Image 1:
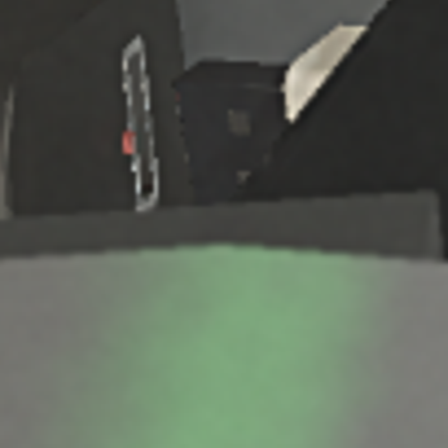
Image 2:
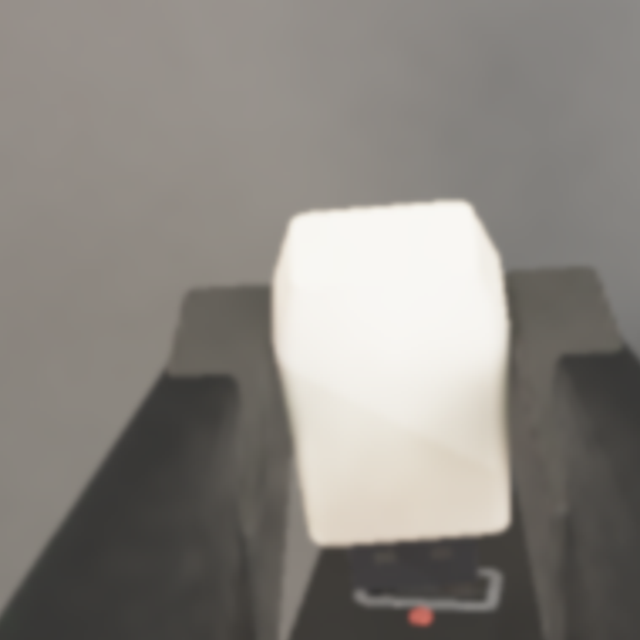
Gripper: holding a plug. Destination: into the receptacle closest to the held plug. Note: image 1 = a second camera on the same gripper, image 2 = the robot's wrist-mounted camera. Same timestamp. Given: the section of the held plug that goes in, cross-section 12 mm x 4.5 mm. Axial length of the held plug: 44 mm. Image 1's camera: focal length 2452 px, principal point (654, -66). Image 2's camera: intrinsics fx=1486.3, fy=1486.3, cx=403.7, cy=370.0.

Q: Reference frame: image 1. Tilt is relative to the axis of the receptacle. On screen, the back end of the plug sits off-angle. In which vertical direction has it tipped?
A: Down
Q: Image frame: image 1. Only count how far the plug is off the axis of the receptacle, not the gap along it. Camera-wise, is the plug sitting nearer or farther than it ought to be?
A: nearer
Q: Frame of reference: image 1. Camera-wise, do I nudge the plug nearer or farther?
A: farther
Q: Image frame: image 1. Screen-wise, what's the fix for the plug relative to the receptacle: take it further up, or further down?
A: Take it further up on the screen.
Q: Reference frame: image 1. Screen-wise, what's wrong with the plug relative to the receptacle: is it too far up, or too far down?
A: It's too far down on the screen.
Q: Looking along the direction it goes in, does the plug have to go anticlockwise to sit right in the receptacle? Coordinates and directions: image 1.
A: No
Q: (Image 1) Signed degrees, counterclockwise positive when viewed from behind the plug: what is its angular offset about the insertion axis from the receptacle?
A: +11
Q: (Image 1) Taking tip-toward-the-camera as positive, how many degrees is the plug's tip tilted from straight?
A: -20 degrees
